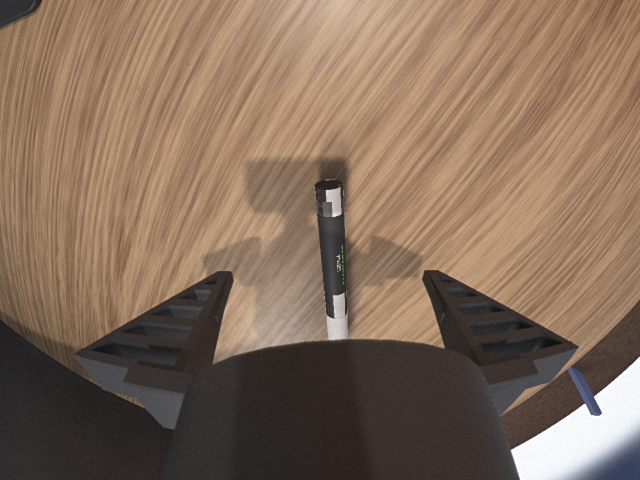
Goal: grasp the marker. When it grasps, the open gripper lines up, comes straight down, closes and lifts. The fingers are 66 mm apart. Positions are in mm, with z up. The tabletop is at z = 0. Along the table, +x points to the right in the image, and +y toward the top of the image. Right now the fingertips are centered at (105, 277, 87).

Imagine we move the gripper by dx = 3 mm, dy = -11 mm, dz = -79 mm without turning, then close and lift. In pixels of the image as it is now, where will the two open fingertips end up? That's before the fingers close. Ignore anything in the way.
(271, 204) and (384, 204)

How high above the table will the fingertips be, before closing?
8 mm

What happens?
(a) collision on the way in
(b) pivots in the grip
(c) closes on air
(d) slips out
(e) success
e

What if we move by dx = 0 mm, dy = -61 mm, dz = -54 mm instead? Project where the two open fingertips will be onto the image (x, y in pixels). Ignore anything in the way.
(269, 297) and (378, 296)

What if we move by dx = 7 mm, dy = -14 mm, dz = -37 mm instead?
(269, 249) and (408, 248)

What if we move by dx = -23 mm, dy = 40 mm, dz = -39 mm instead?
(191, 138) and (352, 132)

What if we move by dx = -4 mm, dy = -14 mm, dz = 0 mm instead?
(229, 303) and (405, 303)

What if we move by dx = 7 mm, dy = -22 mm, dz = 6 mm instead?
(258, 330) and (431, 326)

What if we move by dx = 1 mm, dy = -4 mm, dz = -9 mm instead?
(242, 270) and (416, 268)

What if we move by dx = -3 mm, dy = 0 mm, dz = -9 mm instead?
(230, 260) and (407, 259)
